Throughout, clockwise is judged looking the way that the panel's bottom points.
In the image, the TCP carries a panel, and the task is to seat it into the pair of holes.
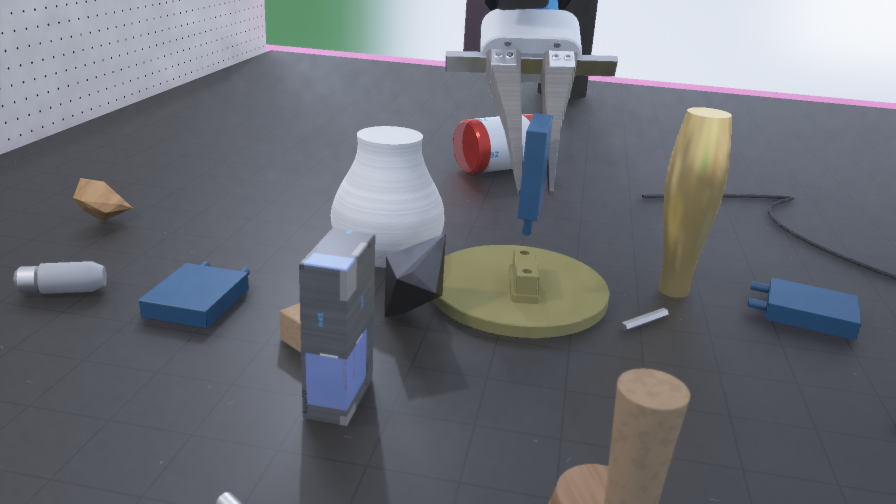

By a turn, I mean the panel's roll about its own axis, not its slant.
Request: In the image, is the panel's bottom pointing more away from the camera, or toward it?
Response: Away
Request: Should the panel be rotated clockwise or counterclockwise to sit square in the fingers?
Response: Counterclockwise
